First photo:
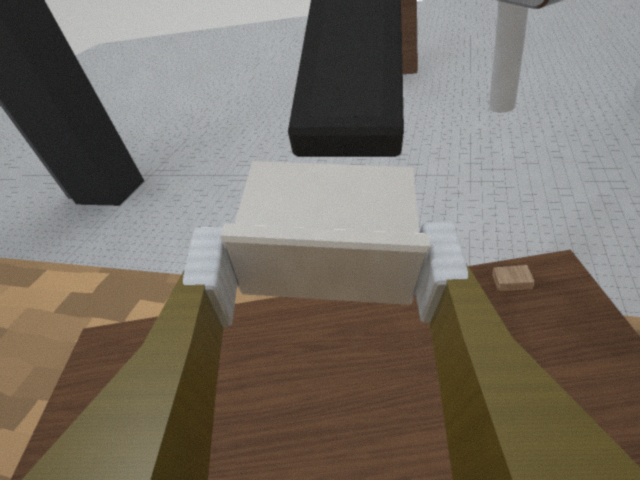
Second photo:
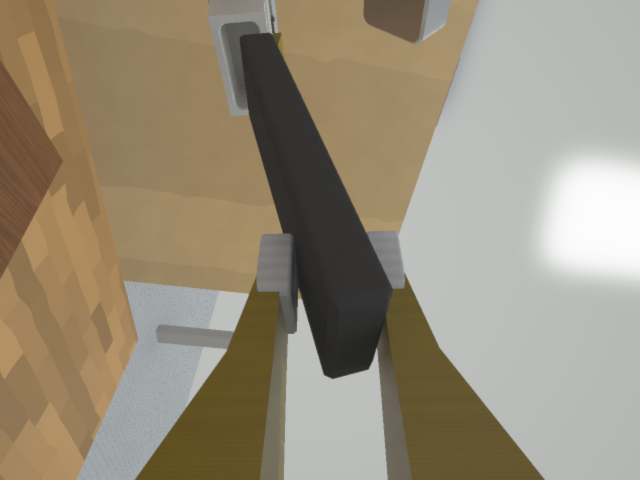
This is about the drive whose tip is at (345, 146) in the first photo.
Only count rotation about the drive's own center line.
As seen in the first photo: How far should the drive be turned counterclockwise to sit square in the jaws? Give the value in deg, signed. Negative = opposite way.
-3

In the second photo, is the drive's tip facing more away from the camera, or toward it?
Away

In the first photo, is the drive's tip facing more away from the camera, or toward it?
Toward

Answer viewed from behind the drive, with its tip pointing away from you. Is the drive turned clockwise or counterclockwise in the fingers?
Clockwise
